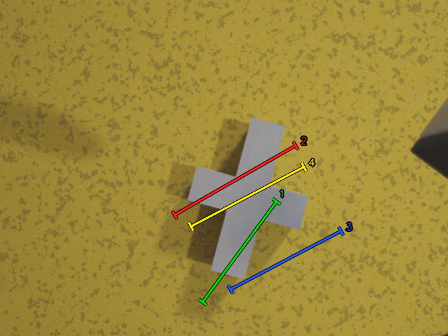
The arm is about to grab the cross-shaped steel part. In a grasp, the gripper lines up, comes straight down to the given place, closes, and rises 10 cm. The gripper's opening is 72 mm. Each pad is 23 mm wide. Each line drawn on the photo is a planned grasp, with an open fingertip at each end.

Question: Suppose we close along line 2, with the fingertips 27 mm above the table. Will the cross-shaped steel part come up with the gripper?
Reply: No
